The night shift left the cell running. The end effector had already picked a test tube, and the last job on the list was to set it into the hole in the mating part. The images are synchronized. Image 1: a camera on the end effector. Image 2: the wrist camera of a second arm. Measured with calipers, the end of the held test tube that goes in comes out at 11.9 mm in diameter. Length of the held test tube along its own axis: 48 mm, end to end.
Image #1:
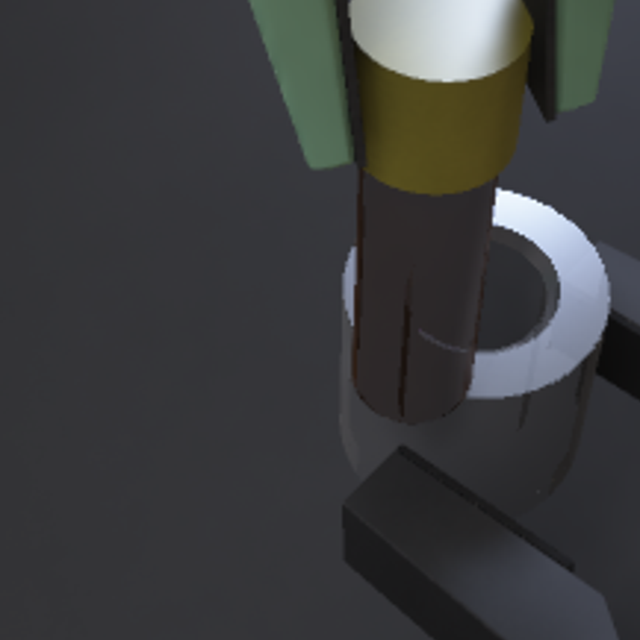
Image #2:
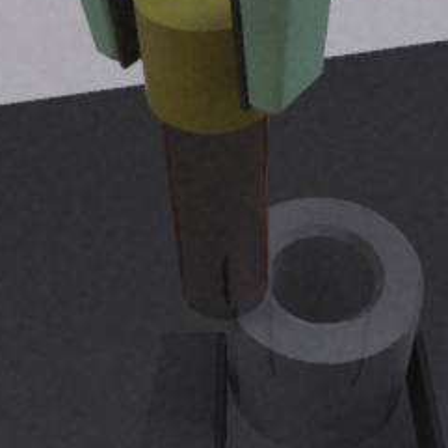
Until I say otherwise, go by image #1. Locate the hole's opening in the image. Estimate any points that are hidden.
(477, 285)
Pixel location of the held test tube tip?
(412, 377)
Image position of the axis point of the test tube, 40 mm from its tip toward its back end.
(435, 90)
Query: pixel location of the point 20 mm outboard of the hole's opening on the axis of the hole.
(493, 156)
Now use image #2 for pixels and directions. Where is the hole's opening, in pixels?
(321, 272)
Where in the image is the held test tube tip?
(225, 286)
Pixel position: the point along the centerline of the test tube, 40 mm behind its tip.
(210, 53)
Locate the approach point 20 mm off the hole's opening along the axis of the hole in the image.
(329, 172)
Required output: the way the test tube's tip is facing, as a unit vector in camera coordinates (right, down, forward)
[0.01, 0.75, 0.66]
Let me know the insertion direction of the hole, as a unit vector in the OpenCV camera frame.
[0.01, 0.75, 0.66]
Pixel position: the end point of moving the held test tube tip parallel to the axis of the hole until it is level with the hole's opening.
(225, 286)
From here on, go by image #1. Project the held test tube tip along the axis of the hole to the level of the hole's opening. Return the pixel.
(411, 378)
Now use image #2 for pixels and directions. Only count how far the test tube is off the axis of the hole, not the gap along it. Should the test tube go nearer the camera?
No
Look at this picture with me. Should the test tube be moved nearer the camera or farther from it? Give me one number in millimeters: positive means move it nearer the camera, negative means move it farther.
-2.6 mm
